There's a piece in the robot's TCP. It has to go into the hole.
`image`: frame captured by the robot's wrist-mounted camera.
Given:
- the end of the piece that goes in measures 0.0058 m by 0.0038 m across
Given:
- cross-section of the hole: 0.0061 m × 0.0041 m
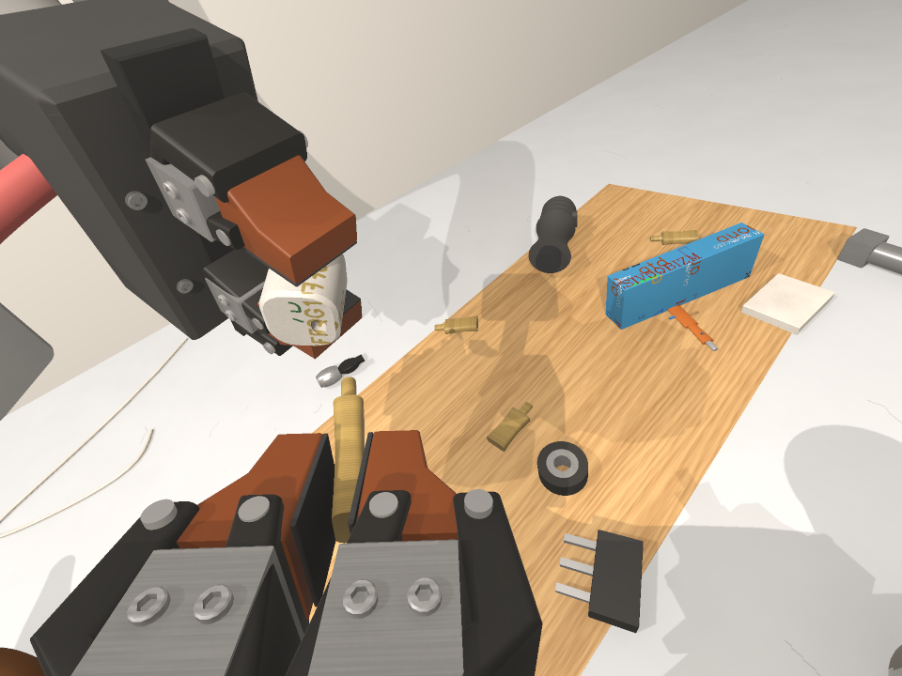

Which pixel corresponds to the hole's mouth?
[318, 326]

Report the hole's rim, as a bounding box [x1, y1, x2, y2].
[310, 320, 326, 332]

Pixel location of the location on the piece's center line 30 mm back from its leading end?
[351, 491]

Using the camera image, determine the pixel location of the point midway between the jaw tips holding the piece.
[355, 472]

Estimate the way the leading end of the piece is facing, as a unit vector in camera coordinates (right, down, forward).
[-0.19, -0.69, 0.70]

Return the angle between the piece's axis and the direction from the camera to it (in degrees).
50.0 degrees

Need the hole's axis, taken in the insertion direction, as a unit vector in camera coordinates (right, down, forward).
[-0.05, -0.82, 0.58]

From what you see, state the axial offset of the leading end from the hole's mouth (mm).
18 mm

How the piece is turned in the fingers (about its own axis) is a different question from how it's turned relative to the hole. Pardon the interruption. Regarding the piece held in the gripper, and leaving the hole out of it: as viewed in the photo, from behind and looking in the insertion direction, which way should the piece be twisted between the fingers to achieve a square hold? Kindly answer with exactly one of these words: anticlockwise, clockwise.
anticlockwise

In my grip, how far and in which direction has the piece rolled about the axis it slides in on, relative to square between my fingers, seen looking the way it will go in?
7.3° clockwise

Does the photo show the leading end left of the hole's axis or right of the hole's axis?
Right

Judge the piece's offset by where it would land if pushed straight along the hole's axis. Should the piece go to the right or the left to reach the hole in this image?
The left

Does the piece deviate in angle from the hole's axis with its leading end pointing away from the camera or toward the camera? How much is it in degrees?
Away, 11.7 degrees

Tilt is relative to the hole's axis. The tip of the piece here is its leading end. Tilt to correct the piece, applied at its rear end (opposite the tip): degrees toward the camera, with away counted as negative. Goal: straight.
-11.7°

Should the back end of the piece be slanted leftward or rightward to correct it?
It should be slanted leftward.

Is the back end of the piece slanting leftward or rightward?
It slants rightward.
